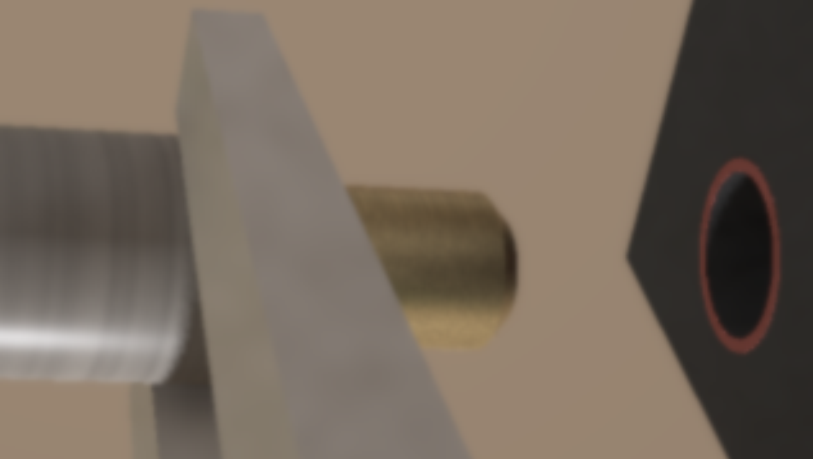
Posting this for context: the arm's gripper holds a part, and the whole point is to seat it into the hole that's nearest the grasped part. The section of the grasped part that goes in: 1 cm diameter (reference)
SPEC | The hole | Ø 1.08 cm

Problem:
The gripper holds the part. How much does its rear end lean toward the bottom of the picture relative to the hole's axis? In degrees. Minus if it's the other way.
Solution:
0
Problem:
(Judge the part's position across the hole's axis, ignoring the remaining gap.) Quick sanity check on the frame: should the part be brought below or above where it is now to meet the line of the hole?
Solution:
Above
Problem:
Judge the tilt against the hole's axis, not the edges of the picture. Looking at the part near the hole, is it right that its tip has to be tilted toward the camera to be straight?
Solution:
Yes
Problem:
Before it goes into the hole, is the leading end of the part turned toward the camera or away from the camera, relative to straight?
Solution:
away
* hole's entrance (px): (738, 254)
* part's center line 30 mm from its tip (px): (36, 251)
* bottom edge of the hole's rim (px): (738, 339)
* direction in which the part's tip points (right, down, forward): [0.97, 0.08, 0.23]
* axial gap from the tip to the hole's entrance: 1.60 cm
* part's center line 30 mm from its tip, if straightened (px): (31, 248)
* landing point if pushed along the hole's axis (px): (733, 282)
